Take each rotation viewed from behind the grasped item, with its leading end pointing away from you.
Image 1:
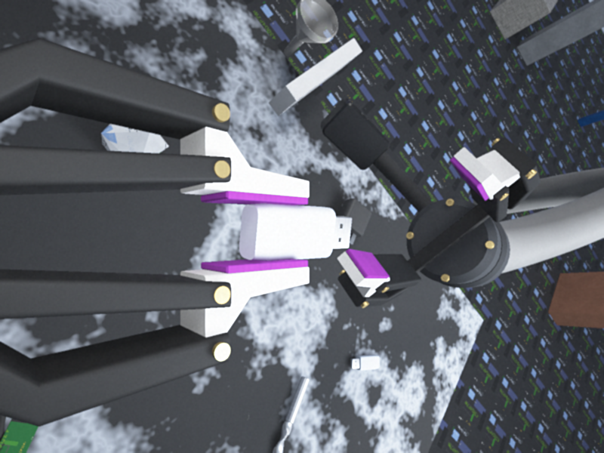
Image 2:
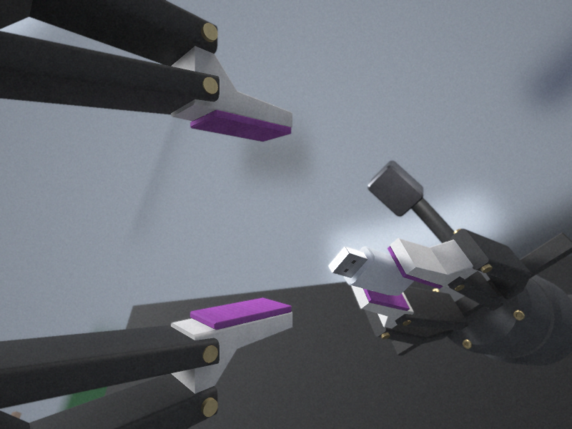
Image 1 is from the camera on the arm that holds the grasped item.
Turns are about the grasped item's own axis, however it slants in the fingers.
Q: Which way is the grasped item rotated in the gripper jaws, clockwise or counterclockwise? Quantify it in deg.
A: clockwise, 9°

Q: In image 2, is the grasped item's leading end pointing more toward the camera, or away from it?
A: toward

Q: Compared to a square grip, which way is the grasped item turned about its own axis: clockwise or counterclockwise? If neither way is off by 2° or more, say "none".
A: clockwise
